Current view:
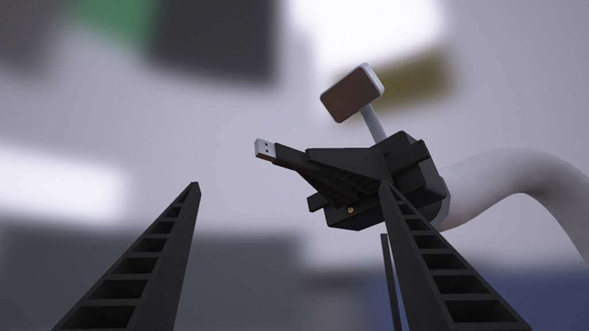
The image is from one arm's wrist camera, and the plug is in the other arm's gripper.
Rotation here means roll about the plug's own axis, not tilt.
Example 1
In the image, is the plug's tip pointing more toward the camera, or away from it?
toward
